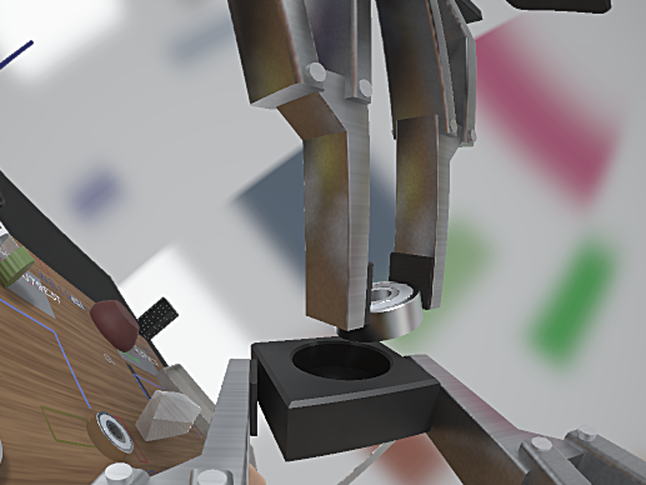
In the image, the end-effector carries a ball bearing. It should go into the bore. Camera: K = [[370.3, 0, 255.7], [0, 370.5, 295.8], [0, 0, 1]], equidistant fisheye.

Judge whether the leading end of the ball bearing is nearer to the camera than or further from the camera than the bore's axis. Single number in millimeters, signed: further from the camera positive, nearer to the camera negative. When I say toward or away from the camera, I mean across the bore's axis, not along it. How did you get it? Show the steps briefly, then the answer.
Leading end at (378, 322), bore at (341, 357)
Gap along the axis ≈ 8.0 mm
Pushed straight in, it lands at (376, 346)
Its miss has a component of 14.4 px further from the camera
Scale that way ≈ 1.16 px/mm
Offset = 14.4 / 1.16 = 12.4 mm
=> 12.4
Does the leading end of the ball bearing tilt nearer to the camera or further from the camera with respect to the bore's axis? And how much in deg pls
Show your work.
If it were straight, the ball bearing would be seen about 74° from end-on
It's seen about 68° from end-on
Its back end leans 74 - 68 = 6° nearer to the camera, so its leading end points further from the camera
=> further, 6°
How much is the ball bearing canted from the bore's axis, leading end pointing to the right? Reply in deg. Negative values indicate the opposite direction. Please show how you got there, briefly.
Leading end at (378, 322)
10 mm back along its center line: (374, 291)
If it were straight, that would be at (381, 290)
The difference has a component of 7.3 px to the left
At about 3.24 px/mm, that's 7.3 / 3.24 = 2.3 mm
Its back end leans asin(2.3 / 10) = 13° that way, so its leading end points to the right
=> 13
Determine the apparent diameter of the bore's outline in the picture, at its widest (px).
99 px
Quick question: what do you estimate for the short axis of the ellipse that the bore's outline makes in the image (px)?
37 px
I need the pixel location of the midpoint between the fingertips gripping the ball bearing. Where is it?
(379, 311)
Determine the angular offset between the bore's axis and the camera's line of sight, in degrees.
68°
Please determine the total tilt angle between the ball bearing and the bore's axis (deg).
15°
